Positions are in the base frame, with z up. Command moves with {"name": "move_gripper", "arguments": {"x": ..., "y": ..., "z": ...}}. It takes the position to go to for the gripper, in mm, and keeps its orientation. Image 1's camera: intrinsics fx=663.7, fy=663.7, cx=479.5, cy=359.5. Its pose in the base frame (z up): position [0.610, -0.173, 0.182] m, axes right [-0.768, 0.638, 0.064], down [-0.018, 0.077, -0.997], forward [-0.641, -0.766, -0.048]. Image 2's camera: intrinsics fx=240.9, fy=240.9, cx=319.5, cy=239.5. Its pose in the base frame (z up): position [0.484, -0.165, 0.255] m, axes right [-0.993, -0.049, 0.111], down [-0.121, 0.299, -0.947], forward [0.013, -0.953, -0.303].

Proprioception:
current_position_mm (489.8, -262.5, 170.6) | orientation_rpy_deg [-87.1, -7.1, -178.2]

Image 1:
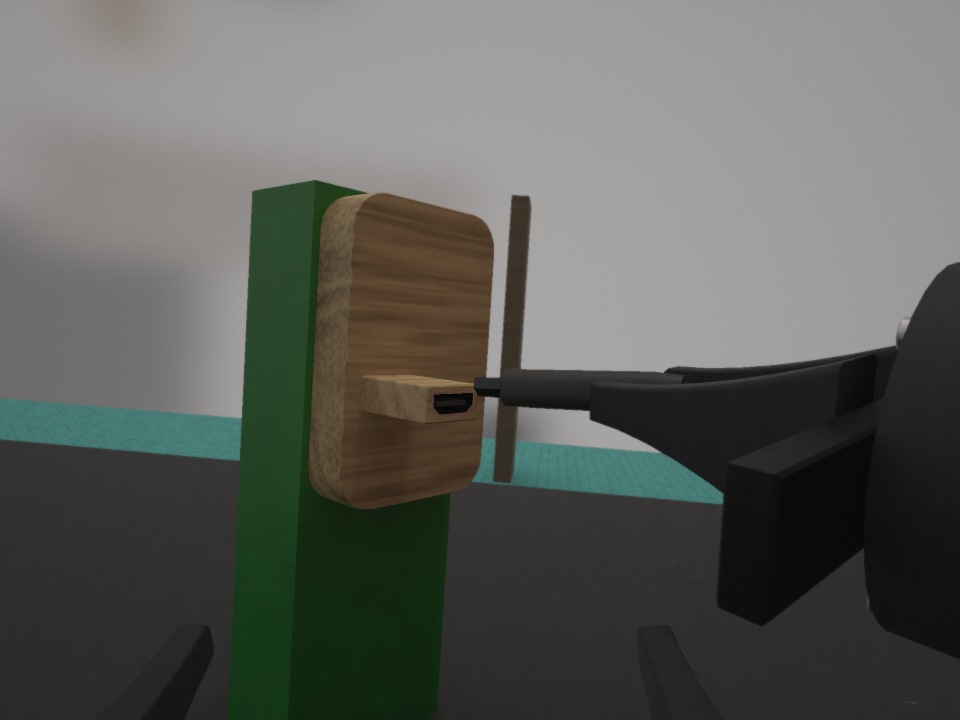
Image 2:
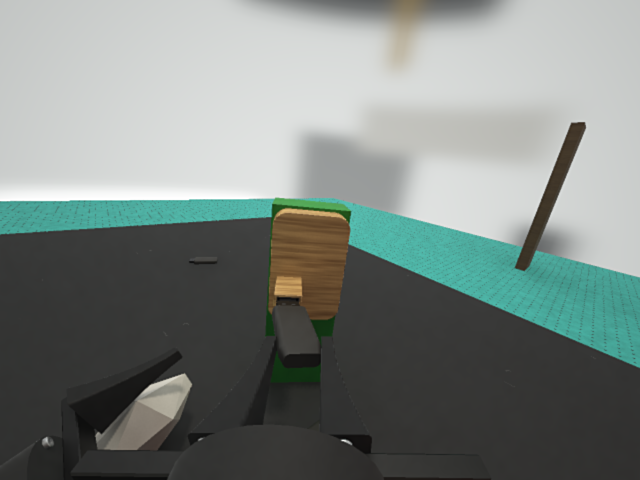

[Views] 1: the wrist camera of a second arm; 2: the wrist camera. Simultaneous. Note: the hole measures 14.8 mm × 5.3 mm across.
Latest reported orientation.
[-87.1, -7.1, -178.2]
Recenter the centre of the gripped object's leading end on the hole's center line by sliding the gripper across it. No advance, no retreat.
{"name": "move_gripper", "arguments": {"x": 489.3, "y": -262.6, "z": 165.2}}
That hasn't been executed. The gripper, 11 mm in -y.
{"name": "move_gripper", "arguments": {"x": 489.8, "y": -273.5, "z": 170.6}}
